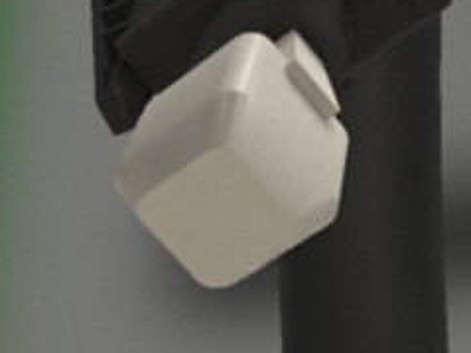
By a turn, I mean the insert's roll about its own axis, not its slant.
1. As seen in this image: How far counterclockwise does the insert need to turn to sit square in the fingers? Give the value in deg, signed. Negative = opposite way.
-14

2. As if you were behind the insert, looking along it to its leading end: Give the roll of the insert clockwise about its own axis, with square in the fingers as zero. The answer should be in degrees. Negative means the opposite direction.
+14

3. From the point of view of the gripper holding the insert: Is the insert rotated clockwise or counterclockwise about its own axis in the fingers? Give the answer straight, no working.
Clockwise

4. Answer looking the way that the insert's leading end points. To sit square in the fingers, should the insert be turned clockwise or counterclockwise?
Counterclockwise
